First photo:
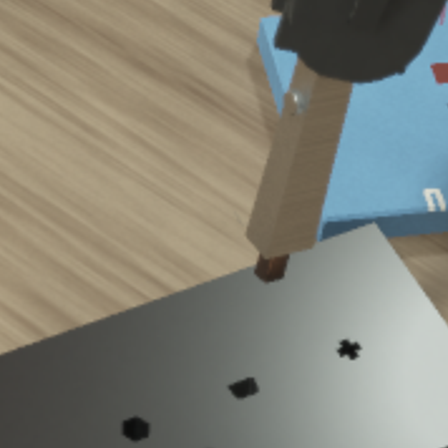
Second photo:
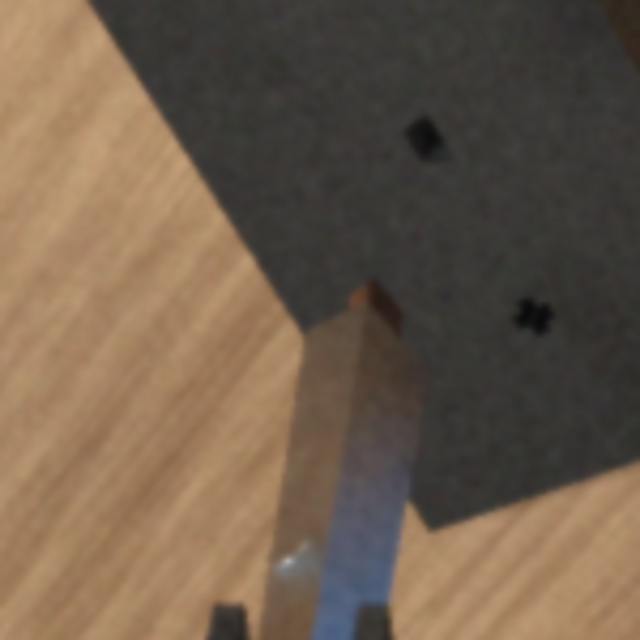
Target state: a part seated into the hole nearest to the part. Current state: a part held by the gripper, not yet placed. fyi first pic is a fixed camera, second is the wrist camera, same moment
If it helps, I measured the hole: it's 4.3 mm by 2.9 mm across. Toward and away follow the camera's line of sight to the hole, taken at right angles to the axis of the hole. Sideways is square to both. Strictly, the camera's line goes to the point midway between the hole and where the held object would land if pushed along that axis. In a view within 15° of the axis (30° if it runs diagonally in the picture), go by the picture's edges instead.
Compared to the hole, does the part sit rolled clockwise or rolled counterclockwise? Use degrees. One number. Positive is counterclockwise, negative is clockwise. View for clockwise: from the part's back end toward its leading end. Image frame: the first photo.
+2

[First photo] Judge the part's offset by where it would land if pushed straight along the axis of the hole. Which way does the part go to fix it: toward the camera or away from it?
Toward the camera, 4 mm.

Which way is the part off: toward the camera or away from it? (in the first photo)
Away from the camera, 4 mm.

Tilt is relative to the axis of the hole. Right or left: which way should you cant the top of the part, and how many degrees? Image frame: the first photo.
Left, 3 degrees

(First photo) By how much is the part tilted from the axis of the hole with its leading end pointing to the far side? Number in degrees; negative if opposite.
-14

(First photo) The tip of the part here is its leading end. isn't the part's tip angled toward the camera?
yes

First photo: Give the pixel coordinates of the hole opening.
(244, 388)

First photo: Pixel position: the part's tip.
(269, 276)

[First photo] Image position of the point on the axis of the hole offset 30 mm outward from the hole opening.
(271, 259)

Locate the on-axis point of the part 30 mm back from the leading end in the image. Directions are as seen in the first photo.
(319, 92)

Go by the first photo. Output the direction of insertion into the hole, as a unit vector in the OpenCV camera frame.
[-0.05, 0.60, 0.80]

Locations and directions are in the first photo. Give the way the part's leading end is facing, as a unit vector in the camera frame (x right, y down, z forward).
[-0.15, 0.76, 0.63]

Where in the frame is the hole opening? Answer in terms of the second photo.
(427, 142)

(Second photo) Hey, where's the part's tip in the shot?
(376, 302)

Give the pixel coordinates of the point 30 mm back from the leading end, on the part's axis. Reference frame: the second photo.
(326, 599)

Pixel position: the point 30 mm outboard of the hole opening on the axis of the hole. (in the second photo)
(289, 346)

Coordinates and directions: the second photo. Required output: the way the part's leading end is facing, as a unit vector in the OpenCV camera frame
[-0.03, -0.49, 0.87]

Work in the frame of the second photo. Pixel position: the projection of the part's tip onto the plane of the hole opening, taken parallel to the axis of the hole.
(469, 156)

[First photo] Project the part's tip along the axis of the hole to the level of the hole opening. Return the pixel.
(250, 369)

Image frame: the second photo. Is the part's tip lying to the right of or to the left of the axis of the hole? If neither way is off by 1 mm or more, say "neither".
right

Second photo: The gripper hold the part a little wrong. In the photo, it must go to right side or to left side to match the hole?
Left side
